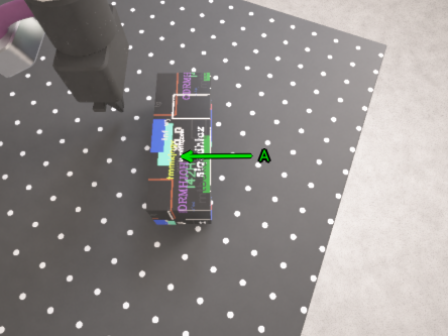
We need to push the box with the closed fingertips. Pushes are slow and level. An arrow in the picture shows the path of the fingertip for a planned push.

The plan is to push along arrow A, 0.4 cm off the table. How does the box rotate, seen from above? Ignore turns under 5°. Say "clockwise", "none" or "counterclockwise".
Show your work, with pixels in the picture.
The push goes from [250, 155] to [183, 156].
In the picture, it goes mostly left.
The center of mass is at [184, 147]. Projected to the push's height, it's at [186, 156].
The push's line passes through the center of mass.
Pushing left, through the center of mass, slides it with almost no turn.
Answer: none
